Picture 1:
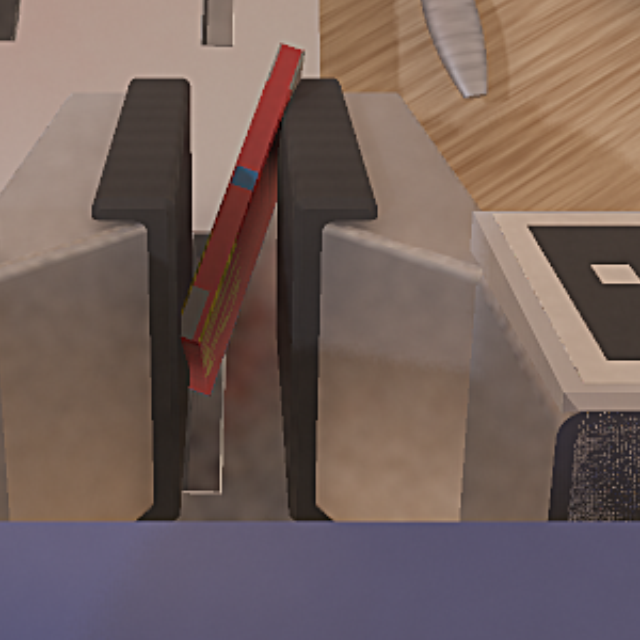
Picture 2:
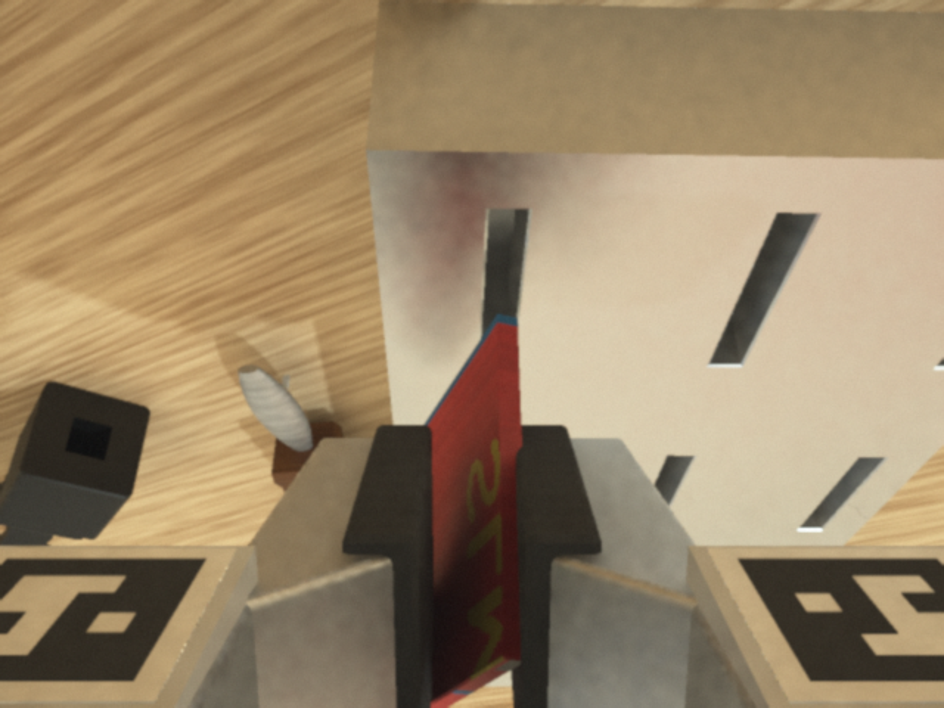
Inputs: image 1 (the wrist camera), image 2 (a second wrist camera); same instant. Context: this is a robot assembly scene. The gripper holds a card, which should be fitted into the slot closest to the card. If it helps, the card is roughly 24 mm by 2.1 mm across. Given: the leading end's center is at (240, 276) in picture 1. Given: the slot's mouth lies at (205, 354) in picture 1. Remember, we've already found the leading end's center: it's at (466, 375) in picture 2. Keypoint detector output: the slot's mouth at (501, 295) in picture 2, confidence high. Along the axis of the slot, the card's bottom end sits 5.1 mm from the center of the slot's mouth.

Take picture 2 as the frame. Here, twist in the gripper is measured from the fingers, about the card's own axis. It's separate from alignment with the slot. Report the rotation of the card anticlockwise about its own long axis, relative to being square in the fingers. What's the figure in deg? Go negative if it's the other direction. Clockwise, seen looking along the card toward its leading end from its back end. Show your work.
Across its leading end, its midline runs from (456, 373) to (475, 376)
Square in the fingers, that would run from (456, 375) to (475, 375)
So it's rolled about 20° clockwise
Answer: -20
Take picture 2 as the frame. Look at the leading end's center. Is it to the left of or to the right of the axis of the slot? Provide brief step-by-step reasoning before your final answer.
Leading end at (466, 375), slot at (501, 295)
Gap along the axis ≈ 5.1 mm
Pushed straight in, it lands at (466, 335)
Its miss has a component of 36.2 px to the left
Scale that way ≈ 9.45 px/mm
Offset = 36.2 / 9.45 = 3.8 mm
Answer: left
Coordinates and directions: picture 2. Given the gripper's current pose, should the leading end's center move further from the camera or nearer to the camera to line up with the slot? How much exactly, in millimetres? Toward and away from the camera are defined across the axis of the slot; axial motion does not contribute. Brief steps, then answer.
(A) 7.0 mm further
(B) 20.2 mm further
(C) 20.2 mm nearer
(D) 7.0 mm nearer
Leading end at (466, 375), slot at (501, 295)
Gap along the axis ≈ 5.1 mm
Pushed straight in, it lands at (466, 335)
Its miss has a component of 38.8 px further from the camera
Scale that way ≈ 5.54 px/mm
Offset = 38.8 / 5.54 = 7.0 mm
Answer: D
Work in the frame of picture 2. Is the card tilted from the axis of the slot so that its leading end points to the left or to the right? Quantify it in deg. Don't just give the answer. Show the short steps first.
Leading end at (466, 375)
30 mm back along its center line: (464, 667)
If it were straight, that would be at (466, 665)
The difference has a component of 1.5 px to the left
At about 11.38 px/mm, that's 1.5 / 11.38 = 0.1 mm
Its back end leans asin(0.1 / 30) = 0° that way
Answer: 0°
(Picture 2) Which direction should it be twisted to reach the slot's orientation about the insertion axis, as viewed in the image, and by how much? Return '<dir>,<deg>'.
counterclockwise,18
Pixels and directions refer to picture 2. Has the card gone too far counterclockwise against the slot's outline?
No
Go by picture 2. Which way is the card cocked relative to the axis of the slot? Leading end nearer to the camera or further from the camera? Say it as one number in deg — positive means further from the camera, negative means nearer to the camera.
-1
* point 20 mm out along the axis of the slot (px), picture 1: (198, 326)
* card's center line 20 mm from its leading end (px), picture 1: (242, 225)
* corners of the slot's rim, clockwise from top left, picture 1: (193, 232), (226, 233), (219, 491), (182, 490)
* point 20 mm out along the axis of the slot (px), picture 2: (506, 472)
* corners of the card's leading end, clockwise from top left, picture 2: (497, 312), (517, 316), (440, 426), (423, 423)
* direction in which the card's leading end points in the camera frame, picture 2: [0.00, -0.85, 0.53]
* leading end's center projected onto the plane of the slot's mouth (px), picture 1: (240, 285)
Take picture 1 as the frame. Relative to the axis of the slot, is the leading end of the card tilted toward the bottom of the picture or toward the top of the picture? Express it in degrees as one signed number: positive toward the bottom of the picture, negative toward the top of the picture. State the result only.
+1
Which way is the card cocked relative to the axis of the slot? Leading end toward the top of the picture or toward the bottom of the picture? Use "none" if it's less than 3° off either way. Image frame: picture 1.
none
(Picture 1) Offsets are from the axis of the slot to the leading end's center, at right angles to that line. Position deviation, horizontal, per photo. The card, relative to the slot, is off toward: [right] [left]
Right
